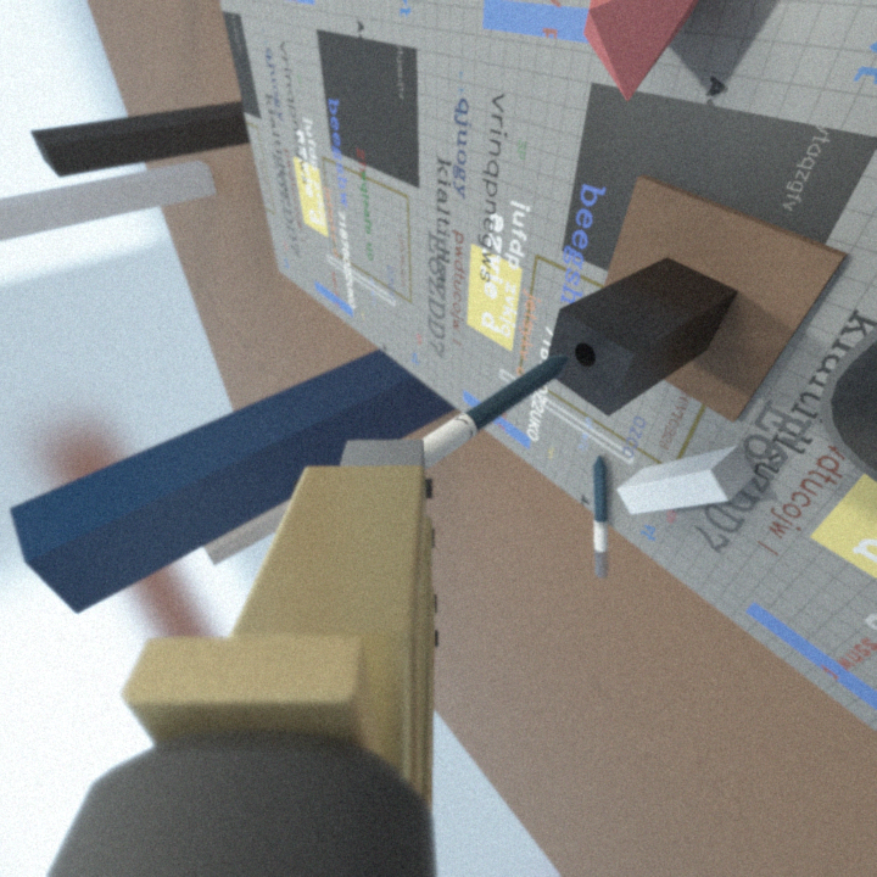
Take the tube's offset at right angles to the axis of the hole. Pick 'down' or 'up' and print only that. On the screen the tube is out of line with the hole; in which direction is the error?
up

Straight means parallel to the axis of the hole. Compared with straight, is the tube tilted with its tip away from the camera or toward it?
It's tilted with its tip toward the camera.

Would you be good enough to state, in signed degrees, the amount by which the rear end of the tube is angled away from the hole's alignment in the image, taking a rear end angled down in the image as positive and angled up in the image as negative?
+4°

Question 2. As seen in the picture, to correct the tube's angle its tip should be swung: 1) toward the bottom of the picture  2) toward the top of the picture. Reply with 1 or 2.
1

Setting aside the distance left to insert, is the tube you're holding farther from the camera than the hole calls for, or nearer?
Farther

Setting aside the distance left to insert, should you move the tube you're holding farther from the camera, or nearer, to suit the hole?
Nearer

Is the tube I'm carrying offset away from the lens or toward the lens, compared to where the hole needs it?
It's offset away from the lens.
